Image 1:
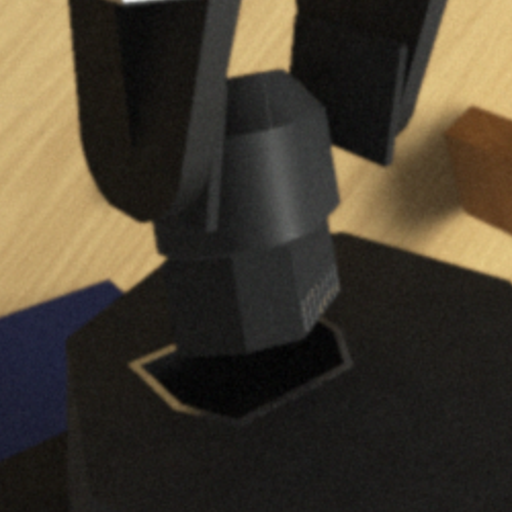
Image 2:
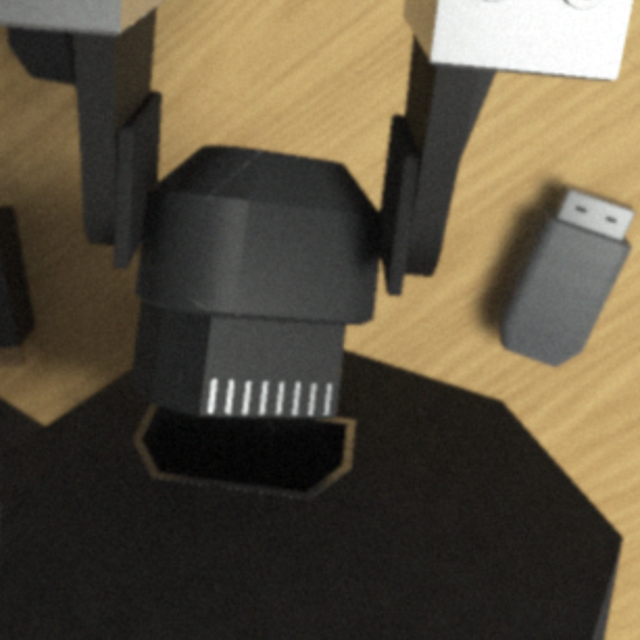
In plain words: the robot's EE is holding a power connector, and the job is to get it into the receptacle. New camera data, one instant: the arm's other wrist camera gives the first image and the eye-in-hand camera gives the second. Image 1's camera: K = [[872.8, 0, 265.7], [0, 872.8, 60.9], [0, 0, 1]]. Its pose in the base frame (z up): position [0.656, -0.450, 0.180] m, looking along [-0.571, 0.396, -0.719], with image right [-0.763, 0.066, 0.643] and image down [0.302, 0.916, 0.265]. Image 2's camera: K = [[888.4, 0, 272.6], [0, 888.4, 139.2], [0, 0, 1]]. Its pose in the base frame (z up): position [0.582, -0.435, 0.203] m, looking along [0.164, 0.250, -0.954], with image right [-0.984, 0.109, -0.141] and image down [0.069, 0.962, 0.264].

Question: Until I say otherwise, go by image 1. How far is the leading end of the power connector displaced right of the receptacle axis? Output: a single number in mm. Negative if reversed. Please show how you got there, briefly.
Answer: Leading end at [269, 317], receptacle at [255, 359]
Gap along the axis ≈ 7.0 mm
Pushed straight in, it lands at [266, 366]
Its miss has a component of 11.5 px right
Scale that way ≈ 8.05 px/mm
Offset = 11.5 / 8.05 = 1.4 mm
Answer: +1.4
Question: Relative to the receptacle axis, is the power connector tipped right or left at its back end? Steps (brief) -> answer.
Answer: Leading end at [269, 317]
20 mm back along its center line: [242, 154]
If it were straight, that would be at [279, 166]
The difference has a component of 38.9 px left
At about 8.5 px/mm, that's 38.9 / 8.5 = 4.6 mm
Its back end leans asin(4.6 / 20) = 13° that way, so its leading end points right
Answer: left
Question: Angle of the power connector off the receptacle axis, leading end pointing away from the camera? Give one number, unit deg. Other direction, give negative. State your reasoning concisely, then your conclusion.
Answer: If it were straight, the power connector would be seen about 56° from end-on
It's seen about 74° from end-on
Its back end leans 74 - 56 = 18° away from the camera, so its leading end points towards the camera
Answer: -18
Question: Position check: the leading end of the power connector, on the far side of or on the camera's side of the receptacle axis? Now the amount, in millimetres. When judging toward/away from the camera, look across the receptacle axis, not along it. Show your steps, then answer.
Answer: Image 1: leading end at [269, 317], receptacle at [255, 359]
Image 2: leading end at [243, 403], receptacle at [242, 445]
Let g be the gap along the axis, d the offset away from image 1's camera, and s the offset to the right in image 1
s ≈ 1.4 mm
In image 1 it looks 4.8 mm out along the axis: 0.81 g + 0.59 d = 4.8
In image 2 it looks -0.1 mm across the axis (right is positive): 0.77 d + 0.64 s = -0.1
Solving: g = 6.9 mm, d = -1.3 mm
Answer: camera's side, 1.3 mm
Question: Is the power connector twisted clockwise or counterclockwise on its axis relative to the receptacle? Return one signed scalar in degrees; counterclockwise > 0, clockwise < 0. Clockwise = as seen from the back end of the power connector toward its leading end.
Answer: +32
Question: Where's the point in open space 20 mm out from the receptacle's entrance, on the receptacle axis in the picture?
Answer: [264, 215]
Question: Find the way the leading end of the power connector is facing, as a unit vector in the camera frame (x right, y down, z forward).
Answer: [0.17, 0.99, 0.00]
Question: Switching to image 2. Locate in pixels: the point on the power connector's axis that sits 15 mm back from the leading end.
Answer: [259, 275]
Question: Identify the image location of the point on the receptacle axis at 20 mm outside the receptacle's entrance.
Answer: [249, 295]
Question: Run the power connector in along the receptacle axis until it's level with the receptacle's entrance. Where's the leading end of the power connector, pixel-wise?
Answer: [241, 454]
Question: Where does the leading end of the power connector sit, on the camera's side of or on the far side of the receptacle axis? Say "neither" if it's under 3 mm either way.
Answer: neither
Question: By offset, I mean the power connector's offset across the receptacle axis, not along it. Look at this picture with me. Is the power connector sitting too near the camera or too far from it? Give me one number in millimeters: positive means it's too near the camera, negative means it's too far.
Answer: +1.9 mm
